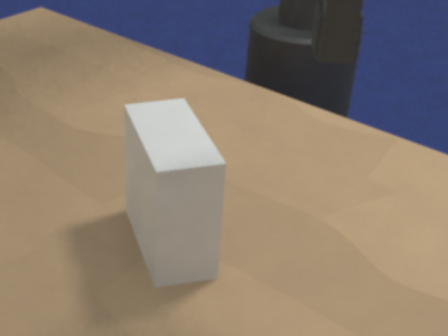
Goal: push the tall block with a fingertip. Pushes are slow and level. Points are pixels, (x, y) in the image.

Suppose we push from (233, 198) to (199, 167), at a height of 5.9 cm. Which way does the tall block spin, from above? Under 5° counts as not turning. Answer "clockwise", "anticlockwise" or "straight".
straight
